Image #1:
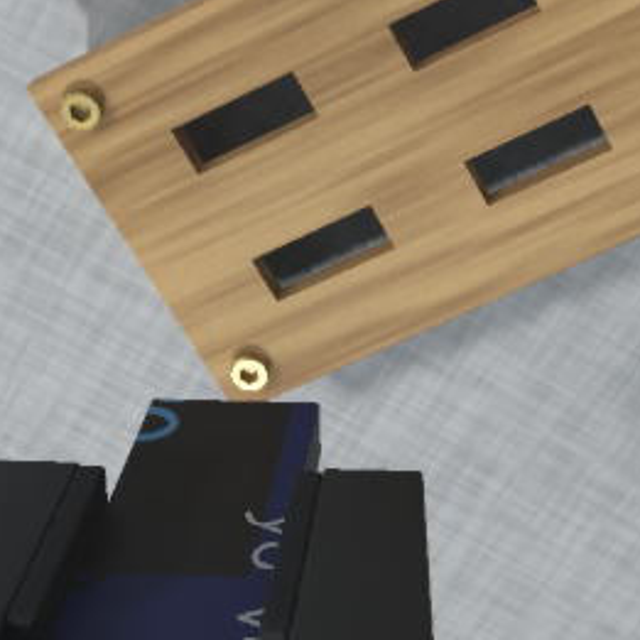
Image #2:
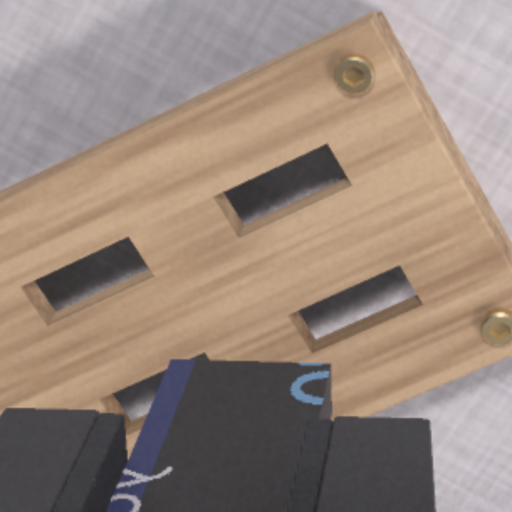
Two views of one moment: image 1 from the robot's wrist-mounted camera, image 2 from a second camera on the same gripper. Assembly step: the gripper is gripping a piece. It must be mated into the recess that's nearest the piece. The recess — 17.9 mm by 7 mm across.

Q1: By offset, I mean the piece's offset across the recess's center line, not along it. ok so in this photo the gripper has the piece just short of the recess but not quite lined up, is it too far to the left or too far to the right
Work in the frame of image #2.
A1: too far to the right

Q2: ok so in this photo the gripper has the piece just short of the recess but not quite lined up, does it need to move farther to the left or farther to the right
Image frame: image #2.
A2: farther to the left

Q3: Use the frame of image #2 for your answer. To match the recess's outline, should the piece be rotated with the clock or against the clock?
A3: against

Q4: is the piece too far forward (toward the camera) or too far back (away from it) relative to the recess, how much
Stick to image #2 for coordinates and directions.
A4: too far back, 0.7 mm
